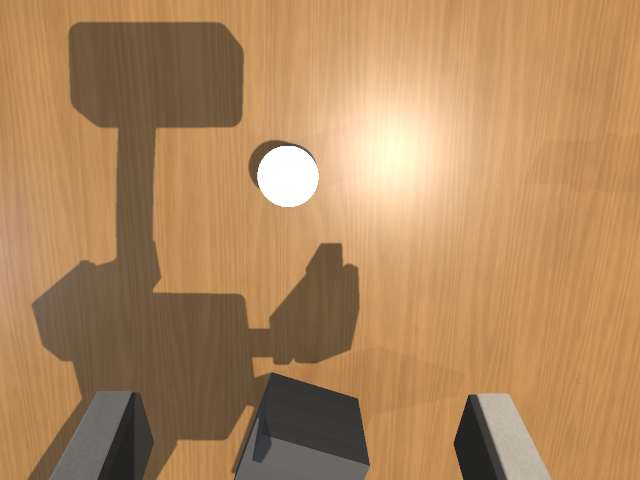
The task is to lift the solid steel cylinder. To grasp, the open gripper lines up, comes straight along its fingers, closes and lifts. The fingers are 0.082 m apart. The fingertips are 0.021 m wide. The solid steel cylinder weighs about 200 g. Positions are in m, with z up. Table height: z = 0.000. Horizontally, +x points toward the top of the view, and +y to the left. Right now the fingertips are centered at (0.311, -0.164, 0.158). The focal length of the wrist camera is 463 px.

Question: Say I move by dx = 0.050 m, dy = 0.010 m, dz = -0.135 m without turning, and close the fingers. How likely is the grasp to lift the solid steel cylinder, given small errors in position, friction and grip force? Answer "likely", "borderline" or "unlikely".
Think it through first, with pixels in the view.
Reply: Open fingertips: (208, 175) and (366, 178)
Their height above the table: 0.024 m
Way in: clear.
The fingers overlap it by 0.017 m from their tips.
Width at the pads: 0.029 m
Once gripped, the pads press on it head-on.
Weight: about 200 g
Center of mass: (289, 173)
The pads can hold that.
Answer: likely

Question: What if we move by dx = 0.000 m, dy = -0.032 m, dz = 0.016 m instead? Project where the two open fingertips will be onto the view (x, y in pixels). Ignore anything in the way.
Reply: (266, 456) and (618, 457)

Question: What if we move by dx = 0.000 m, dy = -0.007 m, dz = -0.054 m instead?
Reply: (215, 329) and (432, 331)

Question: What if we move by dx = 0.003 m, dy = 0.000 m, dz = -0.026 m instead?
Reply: (175, 359) and (434, 361)

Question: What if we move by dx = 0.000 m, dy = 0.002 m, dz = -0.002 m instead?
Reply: (143, 413) and (451, 415)
